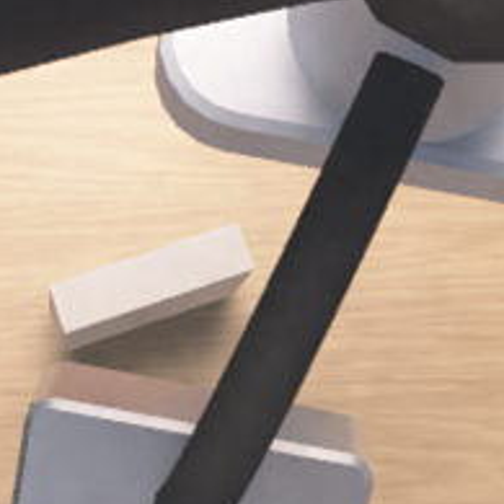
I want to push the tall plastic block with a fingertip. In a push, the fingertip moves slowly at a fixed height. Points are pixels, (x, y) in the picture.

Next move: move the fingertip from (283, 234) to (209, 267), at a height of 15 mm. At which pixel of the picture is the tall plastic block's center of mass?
(146, 290)

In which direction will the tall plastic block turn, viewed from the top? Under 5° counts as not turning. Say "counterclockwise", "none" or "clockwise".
none
